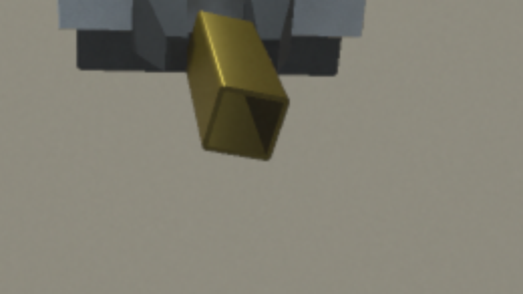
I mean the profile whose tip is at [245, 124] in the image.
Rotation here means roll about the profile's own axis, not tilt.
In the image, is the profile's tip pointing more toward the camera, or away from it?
toward
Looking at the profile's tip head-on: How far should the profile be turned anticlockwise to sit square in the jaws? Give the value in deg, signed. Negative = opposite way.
12
